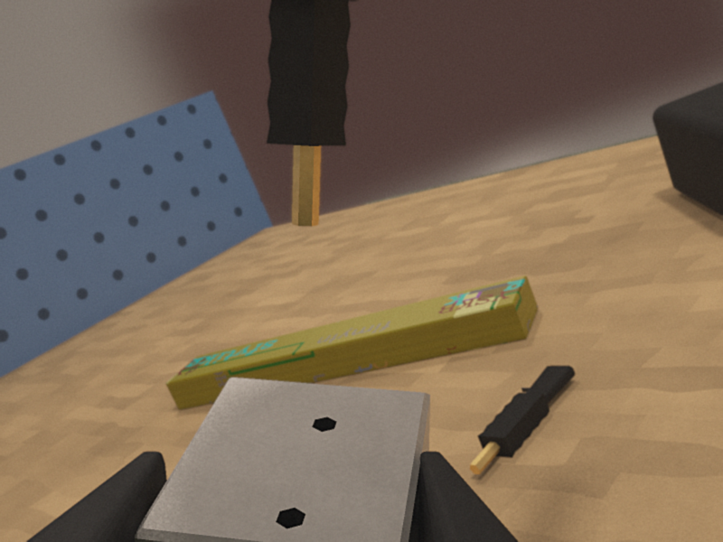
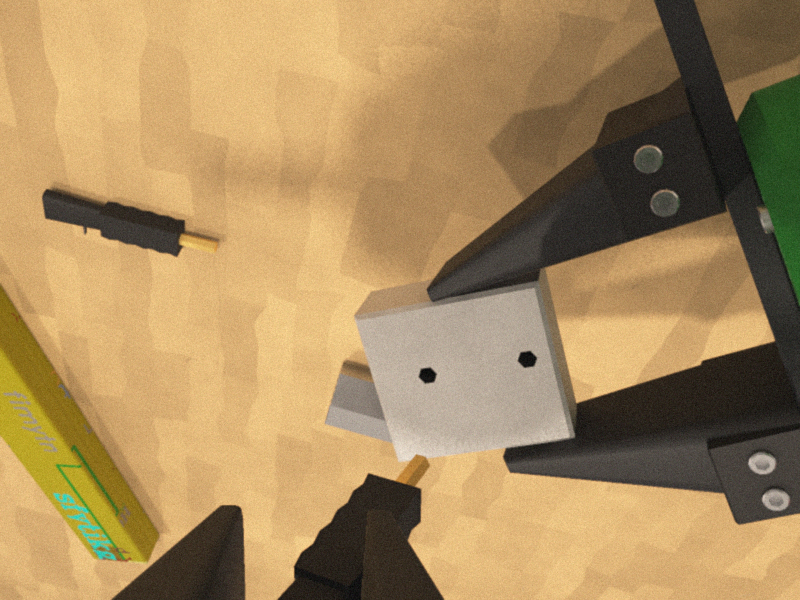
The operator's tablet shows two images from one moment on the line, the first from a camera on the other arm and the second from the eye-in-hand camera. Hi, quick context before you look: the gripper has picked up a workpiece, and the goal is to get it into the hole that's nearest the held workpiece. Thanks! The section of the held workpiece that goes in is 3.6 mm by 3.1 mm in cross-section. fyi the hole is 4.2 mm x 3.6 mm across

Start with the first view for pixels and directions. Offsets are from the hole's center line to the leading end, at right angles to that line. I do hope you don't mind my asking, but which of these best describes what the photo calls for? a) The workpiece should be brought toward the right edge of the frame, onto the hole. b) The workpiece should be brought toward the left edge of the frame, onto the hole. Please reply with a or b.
a

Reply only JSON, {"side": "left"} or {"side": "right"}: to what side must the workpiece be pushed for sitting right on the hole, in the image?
{"side": "right"}

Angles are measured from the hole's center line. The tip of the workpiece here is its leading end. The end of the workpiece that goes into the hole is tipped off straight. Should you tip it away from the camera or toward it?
away

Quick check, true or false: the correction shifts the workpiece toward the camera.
False

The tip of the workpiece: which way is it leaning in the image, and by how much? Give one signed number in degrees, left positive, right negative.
4°

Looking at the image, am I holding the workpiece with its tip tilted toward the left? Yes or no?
Yes

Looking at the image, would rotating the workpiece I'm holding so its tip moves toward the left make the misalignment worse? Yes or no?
Yes
